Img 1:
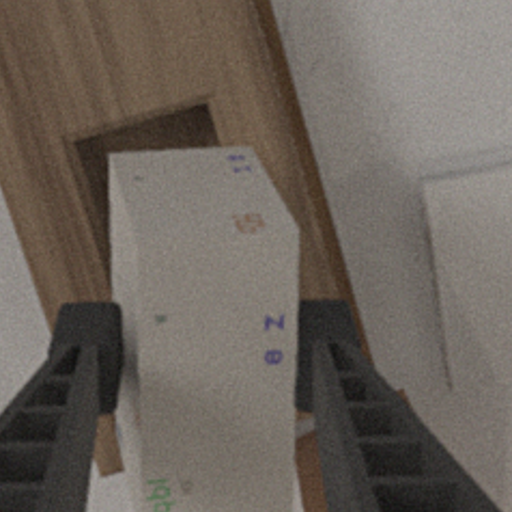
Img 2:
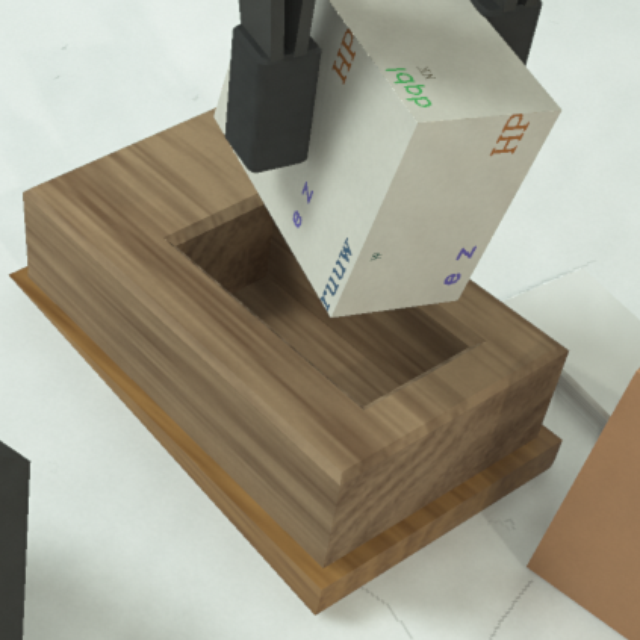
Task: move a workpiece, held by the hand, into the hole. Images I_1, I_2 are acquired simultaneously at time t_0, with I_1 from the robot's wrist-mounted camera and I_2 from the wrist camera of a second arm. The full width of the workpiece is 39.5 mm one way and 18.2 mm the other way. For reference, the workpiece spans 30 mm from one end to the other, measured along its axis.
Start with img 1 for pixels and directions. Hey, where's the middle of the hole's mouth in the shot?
(183, 259)
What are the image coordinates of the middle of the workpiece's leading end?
(181, 292)
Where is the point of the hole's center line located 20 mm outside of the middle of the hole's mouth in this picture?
(181, 304)
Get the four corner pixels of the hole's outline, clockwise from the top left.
(72, 143), (207, 103), (288, 370), (159, 407)
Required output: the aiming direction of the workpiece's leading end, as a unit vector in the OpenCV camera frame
[-0.20, -0.37, 0.91]
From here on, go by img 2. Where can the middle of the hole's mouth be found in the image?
(317, 286)
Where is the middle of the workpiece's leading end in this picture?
(329, 203)
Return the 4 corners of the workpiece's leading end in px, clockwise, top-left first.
(213, 116), (328, 107), (457, 300), (330, 317)
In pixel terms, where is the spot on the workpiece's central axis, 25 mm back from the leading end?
(394, 43)
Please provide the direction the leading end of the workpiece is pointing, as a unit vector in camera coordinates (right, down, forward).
[-0.13, 0.62, 0.77]
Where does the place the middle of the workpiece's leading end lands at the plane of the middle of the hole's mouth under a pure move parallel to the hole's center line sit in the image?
(316, 287)
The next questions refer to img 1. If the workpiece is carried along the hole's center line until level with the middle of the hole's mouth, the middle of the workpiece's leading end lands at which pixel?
(182, 259)
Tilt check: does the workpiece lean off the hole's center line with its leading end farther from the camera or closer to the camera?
Closer
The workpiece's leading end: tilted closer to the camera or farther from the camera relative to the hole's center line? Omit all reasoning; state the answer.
Closer
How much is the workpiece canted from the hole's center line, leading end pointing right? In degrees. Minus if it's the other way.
-9
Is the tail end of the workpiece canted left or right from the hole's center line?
Right
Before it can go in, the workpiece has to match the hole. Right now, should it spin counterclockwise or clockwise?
counterclockwise
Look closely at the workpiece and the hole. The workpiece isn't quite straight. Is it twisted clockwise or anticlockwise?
clockwise
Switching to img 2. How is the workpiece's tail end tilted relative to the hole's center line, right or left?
Right
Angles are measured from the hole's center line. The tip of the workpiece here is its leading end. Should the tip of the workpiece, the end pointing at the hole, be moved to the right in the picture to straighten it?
Yes
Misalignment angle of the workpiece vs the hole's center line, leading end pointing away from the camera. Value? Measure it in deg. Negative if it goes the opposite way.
1
